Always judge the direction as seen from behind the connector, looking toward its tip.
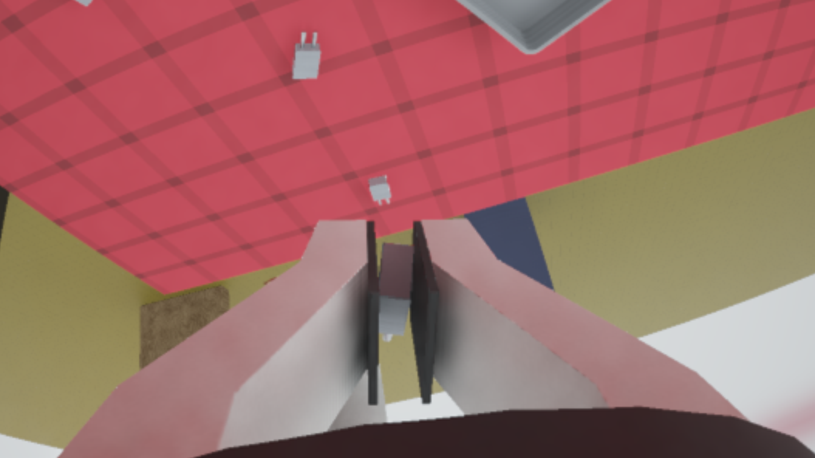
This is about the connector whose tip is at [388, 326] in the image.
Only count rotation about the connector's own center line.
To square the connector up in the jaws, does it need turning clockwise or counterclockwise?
counterclockwise
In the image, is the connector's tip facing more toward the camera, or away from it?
away
